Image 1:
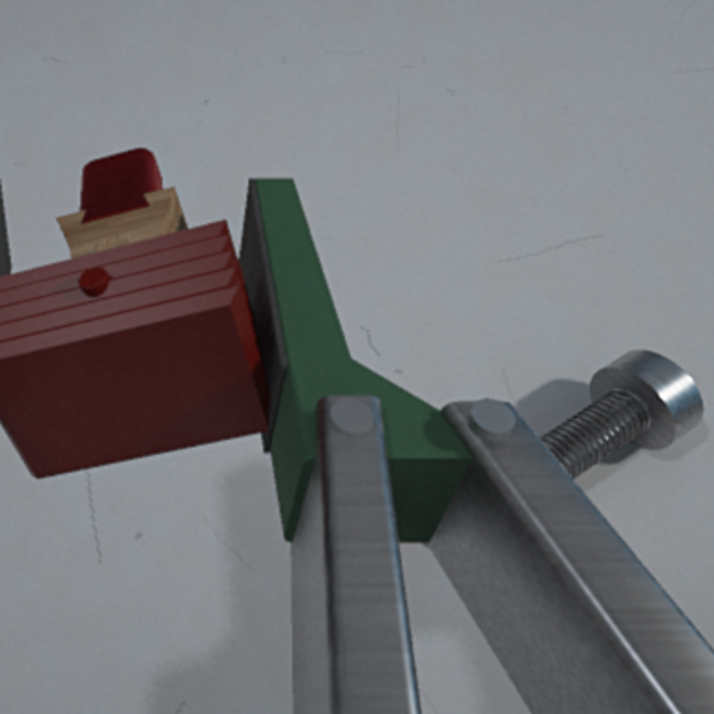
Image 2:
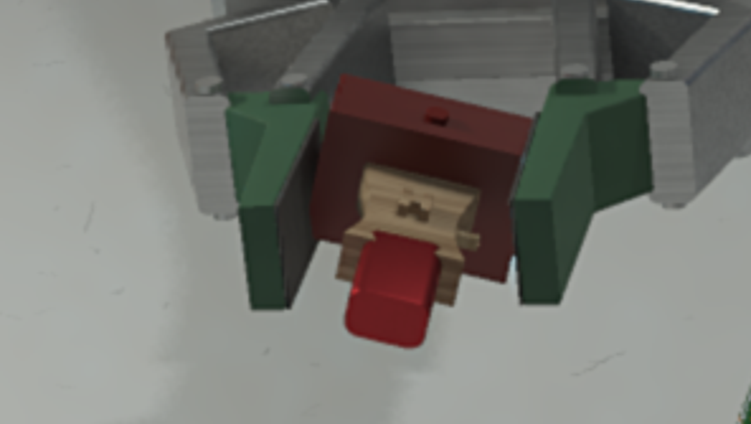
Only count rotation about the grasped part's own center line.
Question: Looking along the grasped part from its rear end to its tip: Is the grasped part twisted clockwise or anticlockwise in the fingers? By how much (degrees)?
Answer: Anticlockwise, 17 degrees
